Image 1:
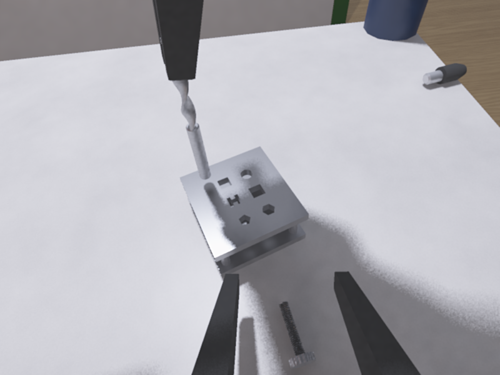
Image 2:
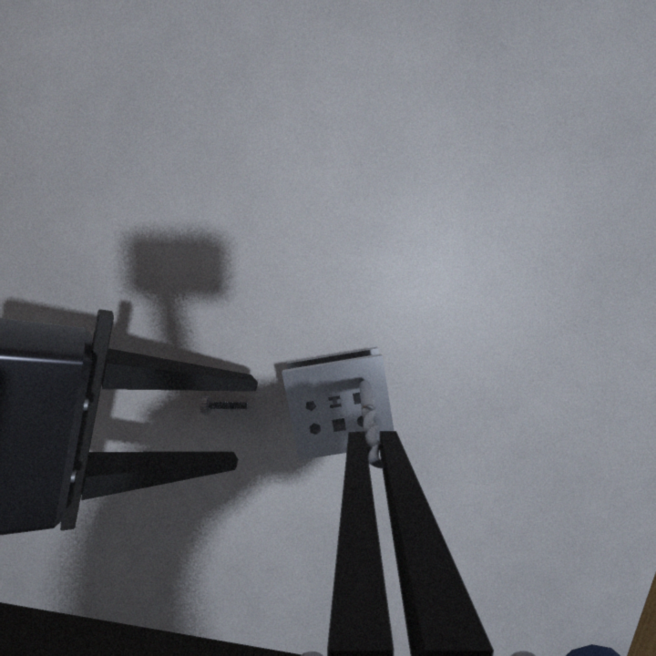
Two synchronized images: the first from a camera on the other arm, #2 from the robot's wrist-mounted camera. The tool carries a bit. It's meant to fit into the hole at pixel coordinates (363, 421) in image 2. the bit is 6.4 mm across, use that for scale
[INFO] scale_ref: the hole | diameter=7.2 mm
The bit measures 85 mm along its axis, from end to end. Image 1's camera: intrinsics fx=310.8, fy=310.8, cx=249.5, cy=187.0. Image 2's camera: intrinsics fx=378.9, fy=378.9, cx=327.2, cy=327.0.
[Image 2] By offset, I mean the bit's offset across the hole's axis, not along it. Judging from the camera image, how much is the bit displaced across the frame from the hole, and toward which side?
5.7 mm toward the right
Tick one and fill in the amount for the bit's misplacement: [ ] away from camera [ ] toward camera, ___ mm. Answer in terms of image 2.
Toward camera, 22.8 mm
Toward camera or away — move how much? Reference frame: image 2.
22.8 mm away from the camera.
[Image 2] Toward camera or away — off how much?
22.8 mm toward the camera.
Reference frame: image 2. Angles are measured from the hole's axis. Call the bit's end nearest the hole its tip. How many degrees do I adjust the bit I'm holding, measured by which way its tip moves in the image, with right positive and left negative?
-2.4°
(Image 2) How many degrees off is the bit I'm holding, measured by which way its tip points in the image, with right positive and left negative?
2.4°
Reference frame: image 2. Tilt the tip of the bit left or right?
Left
